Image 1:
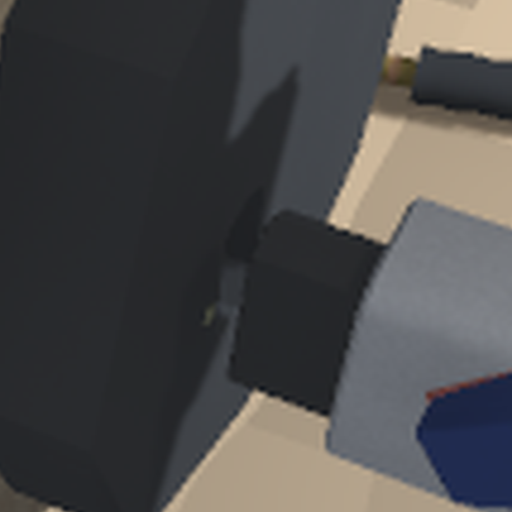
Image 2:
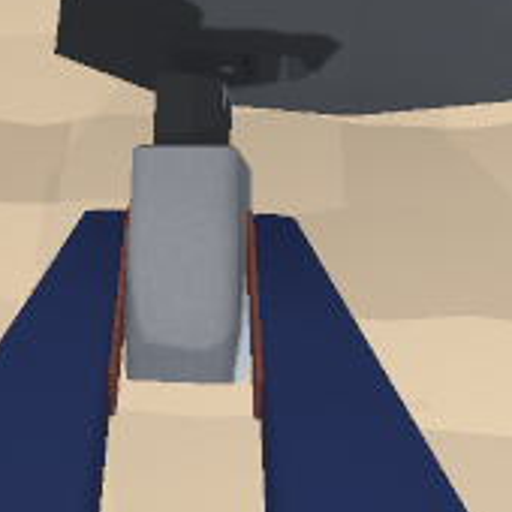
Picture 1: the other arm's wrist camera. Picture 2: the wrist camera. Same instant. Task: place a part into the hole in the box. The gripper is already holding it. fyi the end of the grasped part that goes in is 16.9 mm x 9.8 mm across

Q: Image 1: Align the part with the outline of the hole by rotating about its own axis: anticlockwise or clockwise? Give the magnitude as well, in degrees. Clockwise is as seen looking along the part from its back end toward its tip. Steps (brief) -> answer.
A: Across its tip, its midline runs from [236, 319] to [274, 252]
Matched to the hole, that would run from [236, 321] to [275, 250]
So it's rolled about 3° clockwise
So: 3 degrees anticlockwise
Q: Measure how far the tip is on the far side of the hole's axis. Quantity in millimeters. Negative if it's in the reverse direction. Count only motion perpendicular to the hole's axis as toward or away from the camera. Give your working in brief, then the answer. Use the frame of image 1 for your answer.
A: Image 1: tip at [256, 285], hole at [239, 260]
Image 2: tip at [196, 85], hole at [274, 68]
Let g be the gap along the axis, d the offset away from image 1's camera, and s the offset downward in image 1
s ≈ 1.8 mm
In image 1 it looks 2.2 mm out along the axis: 0.98 g + 0.2 d = 2.2
In image 2 it looks -12.4 mm across the axis (right is positive): 0.75 d - 0.66 s = -12.4
Solving: g = 5.3 mm, d = -14.9 mm
So: -14.9
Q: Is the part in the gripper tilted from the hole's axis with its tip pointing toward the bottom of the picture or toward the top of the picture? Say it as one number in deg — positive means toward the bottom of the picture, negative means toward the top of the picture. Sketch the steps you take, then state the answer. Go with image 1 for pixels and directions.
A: Tip at [256, 285]
20 mm back along its center line: [461, 360]
If it were straight, that would be at [460, 359]
The difference has a component of 1.0 px toward the bottom of the picture
At about 11.07 px/mm, that's 1.0 / 11.07 = 0.1 mm
Its back end leans asin(0.1 / 20) = 0° that way
So: 0
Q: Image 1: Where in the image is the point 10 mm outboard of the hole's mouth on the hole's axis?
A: [331, 293]
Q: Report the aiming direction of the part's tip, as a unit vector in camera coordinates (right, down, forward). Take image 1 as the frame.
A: [-0.90, -0.36, 0.27]
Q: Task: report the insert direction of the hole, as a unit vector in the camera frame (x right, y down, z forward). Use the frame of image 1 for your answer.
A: [-0.89, -0.35, 0.30]
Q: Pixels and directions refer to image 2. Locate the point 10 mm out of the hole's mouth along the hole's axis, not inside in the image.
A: [273, 128]
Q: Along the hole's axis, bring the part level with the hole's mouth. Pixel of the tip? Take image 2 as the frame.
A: [197, 52]
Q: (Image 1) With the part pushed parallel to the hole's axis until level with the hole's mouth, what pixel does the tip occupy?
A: [203, 266]
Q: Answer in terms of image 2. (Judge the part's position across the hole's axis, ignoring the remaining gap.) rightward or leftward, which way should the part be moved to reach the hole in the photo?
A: rightward
